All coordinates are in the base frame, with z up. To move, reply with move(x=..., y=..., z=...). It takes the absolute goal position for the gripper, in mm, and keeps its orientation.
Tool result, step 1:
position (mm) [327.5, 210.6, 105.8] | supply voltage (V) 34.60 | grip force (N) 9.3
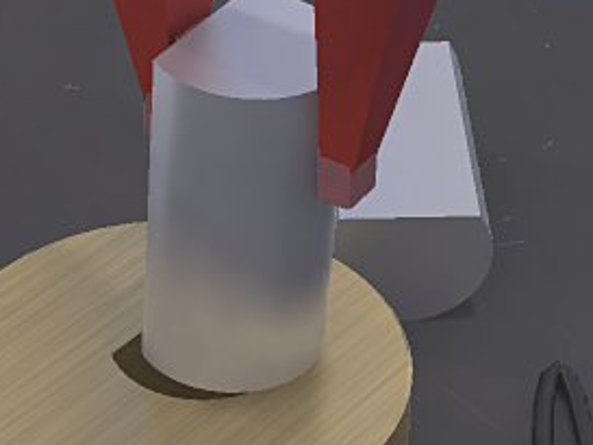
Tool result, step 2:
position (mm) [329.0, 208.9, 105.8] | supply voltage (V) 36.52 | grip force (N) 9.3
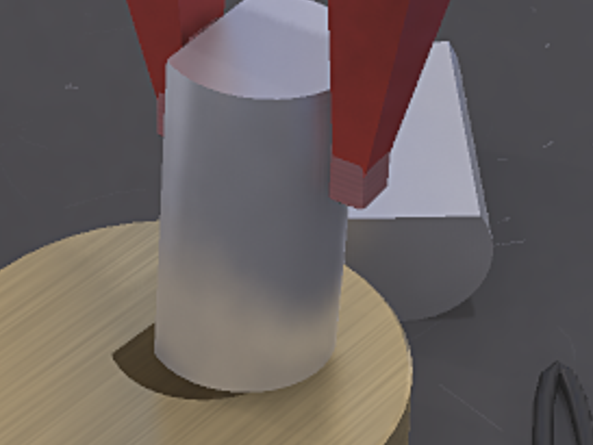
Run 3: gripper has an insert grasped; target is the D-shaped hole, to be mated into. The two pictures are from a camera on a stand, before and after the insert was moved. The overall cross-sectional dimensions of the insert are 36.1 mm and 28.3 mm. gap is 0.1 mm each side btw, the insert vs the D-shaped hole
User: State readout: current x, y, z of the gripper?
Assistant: [329.0, 208.9, 105.8]
